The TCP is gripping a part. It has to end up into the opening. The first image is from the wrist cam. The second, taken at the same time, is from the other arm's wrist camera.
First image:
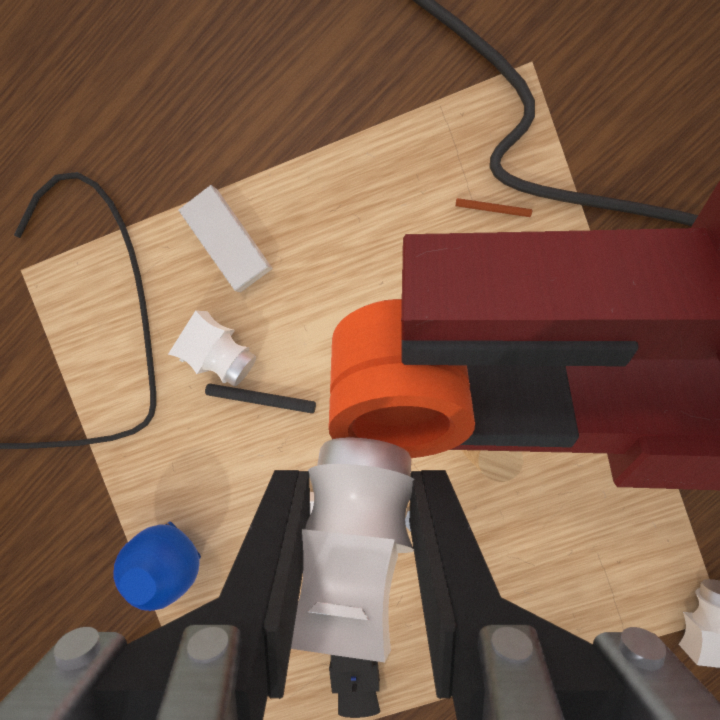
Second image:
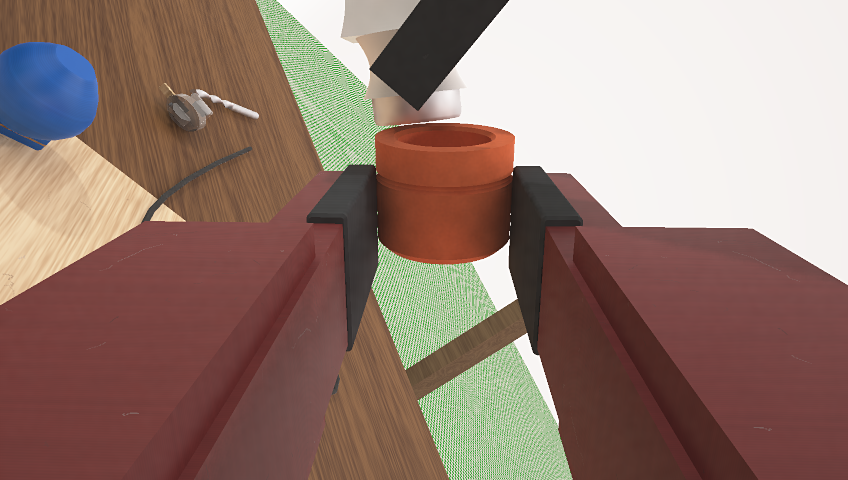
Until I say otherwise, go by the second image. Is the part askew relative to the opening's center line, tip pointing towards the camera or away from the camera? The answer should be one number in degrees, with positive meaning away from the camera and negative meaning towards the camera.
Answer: -7.4
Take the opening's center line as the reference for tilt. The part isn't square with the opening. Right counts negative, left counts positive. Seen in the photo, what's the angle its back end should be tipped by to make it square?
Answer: -6.3°
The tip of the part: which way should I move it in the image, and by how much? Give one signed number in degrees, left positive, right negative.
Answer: 6.3°
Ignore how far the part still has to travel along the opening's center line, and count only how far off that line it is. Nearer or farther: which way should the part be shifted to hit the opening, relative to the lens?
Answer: Nearer
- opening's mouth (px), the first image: [401, 431]
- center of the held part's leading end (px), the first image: [365, 451]
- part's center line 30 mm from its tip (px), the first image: [348, 608]
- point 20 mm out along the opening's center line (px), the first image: [406, 531]
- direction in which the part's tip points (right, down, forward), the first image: [0.12, -0.89, 0.44]
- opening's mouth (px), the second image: [444, 135]
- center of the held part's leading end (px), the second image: [418, 120]
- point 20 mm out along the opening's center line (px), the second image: [446, 35]
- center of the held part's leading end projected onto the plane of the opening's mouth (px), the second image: [418, 128]
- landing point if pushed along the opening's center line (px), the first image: [365, 444]
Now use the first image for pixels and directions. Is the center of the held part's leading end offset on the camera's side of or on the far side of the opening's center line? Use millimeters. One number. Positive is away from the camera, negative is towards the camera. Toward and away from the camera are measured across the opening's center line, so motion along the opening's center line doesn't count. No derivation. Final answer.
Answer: 6
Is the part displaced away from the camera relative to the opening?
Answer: Yes
